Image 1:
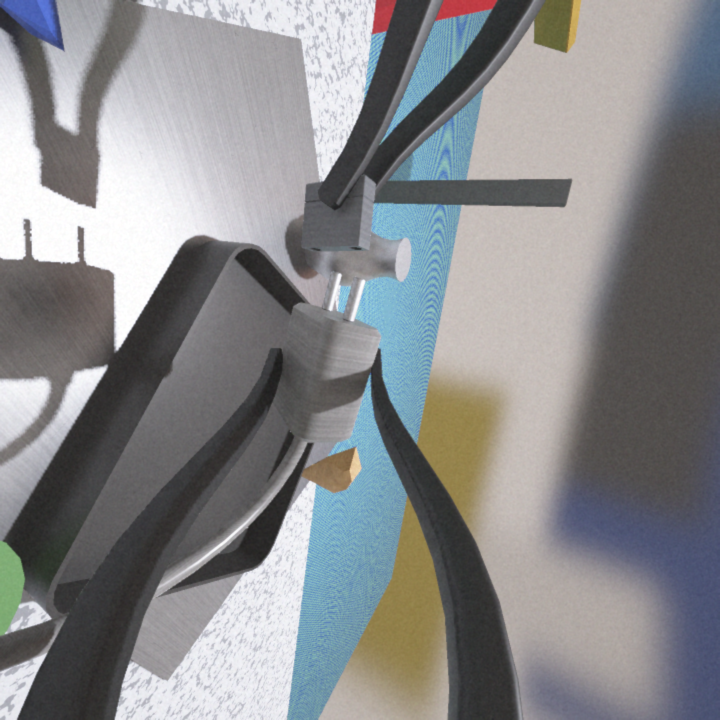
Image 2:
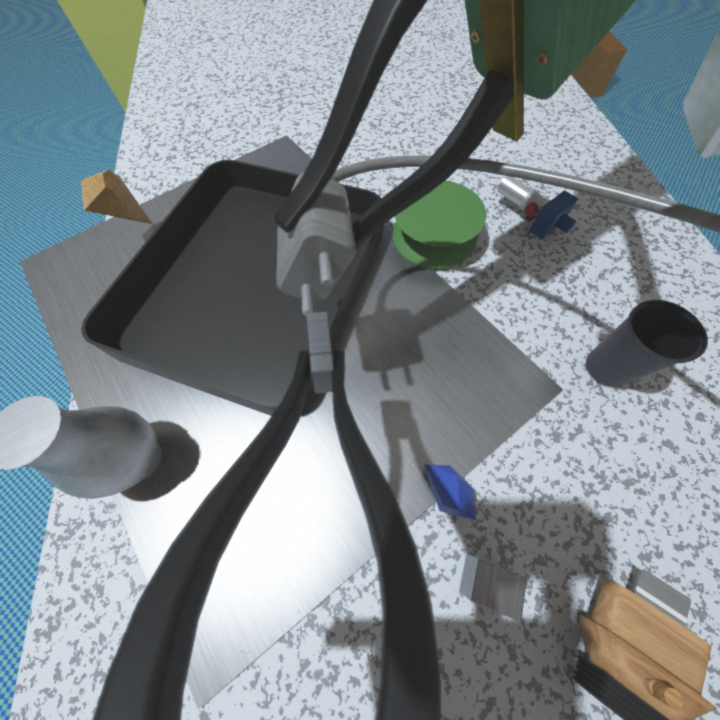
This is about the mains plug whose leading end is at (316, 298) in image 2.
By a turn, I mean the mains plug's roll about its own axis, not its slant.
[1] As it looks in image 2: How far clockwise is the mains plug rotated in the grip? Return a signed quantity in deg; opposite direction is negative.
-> -31
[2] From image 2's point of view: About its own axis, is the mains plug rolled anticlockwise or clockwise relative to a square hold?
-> Anticlockwise
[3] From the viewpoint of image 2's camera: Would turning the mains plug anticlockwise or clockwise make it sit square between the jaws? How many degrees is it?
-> Clockwise, 31°
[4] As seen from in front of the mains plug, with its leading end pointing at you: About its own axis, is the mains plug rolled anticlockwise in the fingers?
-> Yes
